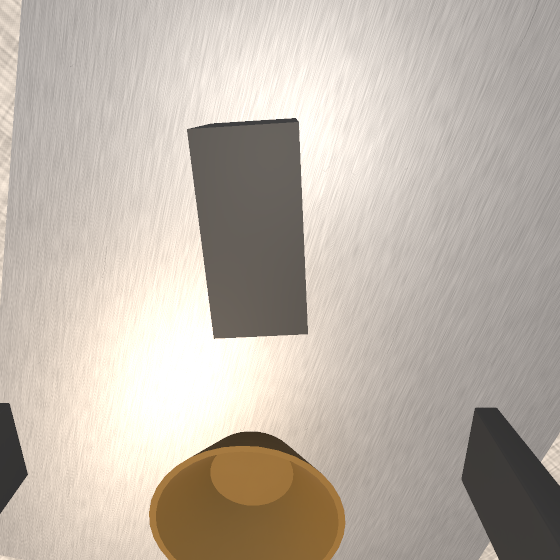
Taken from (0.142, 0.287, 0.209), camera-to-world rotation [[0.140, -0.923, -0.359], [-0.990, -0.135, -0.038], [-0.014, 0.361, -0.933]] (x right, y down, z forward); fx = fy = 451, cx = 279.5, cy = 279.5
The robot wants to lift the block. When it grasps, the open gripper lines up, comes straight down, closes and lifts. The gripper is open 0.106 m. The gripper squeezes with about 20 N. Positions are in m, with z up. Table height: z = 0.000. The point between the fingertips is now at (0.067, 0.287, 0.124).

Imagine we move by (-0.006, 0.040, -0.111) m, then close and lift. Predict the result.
A finger hits the block on the way in.

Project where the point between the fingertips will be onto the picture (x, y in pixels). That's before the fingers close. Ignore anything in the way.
(178, 275)

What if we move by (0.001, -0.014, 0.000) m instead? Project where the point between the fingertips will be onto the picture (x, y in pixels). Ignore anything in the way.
(300, 446)

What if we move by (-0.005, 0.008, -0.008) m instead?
(210, 431)
